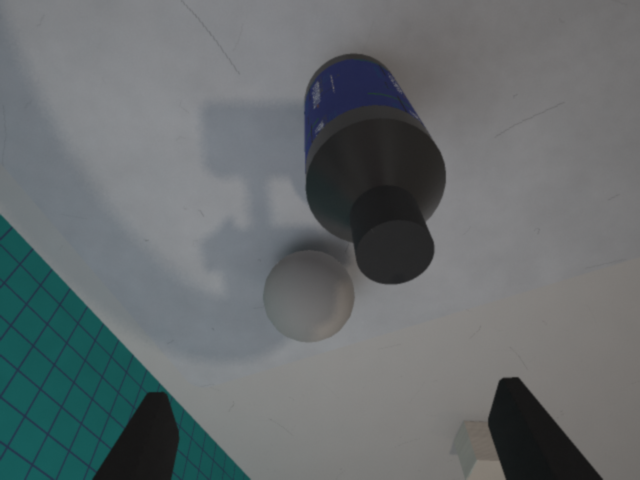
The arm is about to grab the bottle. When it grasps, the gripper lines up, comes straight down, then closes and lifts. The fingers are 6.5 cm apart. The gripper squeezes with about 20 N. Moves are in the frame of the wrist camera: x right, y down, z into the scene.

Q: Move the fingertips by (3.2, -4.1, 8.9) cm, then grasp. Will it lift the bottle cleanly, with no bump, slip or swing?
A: Yes

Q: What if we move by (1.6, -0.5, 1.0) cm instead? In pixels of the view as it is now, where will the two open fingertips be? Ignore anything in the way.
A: (258, 374) and (545, 363)

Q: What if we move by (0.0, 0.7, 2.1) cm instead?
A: (200, 410) and (461, 399)
